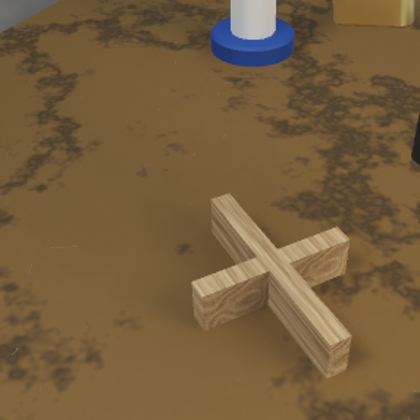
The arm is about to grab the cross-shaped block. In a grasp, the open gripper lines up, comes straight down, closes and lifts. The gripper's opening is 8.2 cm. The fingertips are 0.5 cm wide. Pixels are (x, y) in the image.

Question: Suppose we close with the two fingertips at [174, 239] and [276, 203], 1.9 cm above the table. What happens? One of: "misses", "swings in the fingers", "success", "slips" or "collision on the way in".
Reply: success
